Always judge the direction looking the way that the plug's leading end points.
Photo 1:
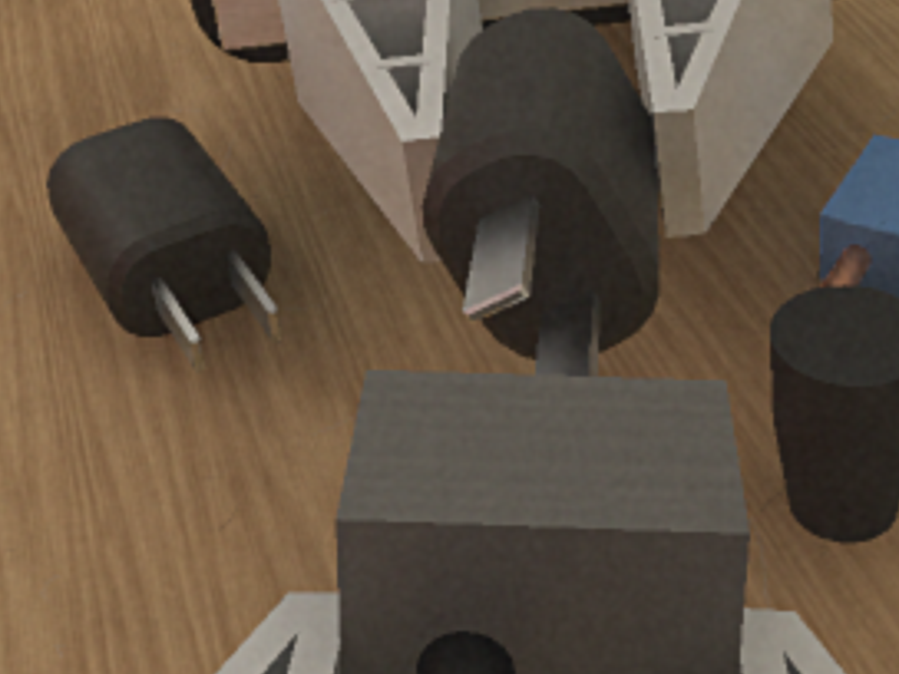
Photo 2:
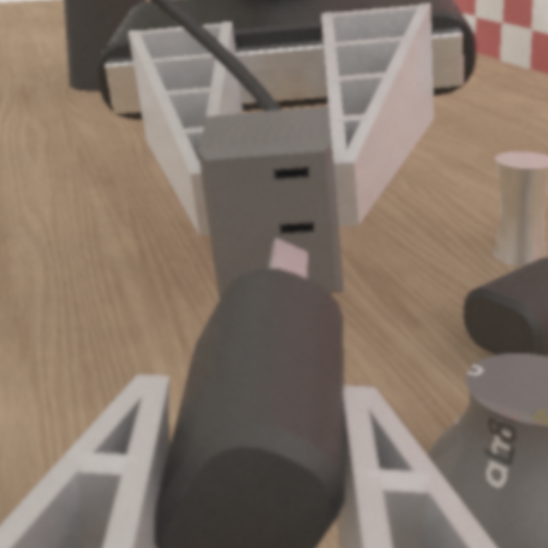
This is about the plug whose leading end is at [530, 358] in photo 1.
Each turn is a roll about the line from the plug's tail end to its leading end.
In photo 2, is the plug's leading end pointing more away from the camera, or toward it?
Away
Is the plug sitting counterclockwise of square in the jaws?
No
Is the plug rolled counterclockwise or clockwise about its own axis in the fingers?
Clockwise
